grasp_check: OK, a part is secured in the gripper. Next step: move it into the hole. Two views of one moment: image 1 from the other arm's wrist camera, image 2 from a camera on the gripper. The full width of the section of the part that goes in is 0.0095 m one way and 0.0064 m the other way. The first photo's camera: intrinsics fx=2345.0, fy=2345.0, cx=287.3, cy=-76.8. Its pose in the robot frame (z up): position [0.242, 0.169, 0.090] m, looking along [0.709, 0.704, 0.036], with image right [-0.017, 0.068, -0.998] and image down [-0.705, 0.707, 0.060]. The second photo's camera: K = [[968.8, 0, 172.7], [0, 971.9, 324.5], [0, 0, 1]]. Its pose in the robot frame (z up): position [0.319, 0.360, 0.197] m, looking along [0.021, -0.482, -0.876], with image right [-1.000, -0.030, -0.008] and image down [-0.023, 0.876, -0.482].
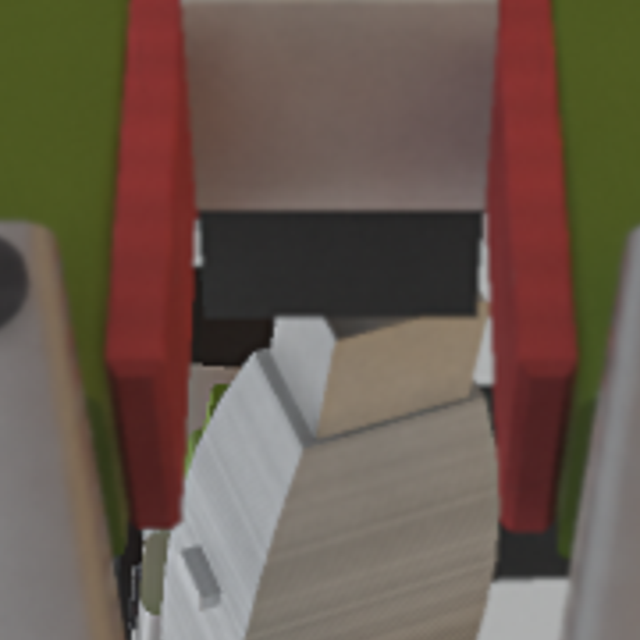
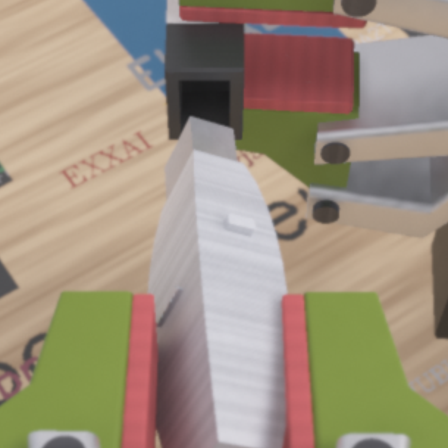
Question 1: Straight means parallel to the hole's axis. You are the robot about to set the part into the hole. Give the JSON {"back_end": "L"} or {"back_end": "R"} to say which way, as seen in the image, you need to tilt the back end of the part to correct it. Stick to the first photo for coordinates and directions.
{"back_end": "R"}
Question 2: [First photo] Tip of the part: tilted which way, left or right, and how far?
7° to the right
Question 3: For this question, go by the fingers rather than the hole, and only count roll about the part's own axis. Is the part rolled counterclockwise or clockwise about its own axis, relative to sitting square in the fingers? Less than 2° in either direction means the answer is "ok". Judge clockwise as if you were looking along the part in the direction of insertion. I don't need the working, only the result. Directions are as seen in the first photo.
clockwise
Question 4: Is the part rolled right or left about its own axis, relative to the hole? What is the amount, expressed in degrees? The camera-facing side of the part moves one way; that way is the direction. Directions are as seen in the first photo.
right, 24°
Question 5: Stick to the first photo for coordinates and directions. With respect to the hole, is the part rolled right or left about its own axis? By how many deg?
right, 24°
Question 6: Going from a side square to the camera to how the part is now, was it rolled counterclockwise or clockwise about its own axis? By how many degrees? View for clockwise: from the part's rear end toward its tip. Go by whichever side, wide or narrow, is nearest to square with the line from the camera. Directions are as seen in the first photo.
clockwise, 34°
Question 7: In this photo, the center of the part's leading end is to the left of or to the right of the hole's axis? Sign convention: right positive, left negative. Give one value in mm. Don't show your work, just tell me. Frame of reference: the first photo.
2.6
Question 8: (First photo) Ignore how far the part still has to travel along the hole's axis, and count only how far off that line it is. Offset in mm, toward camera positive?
-1.0 mm
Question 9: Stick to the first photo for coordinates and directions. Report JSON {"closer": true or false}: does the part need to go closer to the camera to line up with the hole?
{"closer": true}
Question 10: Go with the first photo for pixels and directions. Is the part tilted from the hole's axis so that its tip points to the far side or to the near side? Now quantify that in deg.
far side, 5°
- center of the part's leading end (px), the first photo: [388, 279]
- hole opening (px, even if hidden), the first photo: [340, 238]
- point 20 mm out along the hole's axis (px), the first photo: [341, 447]
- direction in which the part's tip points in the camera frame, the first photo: [0.11, -0.76, -0.64]
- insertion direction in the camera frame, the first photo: [-0.02, -0.71, -0.70]
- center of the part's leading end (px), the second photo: [198, 146]
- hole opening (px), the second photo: [204, 107]
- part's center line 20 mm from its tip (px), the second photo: [207, 251]
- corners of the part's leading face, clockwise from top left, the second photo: [190, 116], [231, 128], [205, 174], [166, 164]
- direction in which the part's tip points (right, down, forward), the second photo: [-0.04, -0.78, 0.63]
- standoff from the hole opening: 4.8 mm
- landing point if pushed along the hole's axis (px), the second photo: [198, 120]
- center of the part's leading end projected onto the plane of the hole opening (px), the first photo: [389, 224]
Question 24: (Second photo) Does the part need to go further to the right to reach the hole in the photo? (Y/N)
Y
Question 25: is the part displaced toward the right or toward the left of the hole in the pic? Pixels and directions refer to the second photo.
toward the left
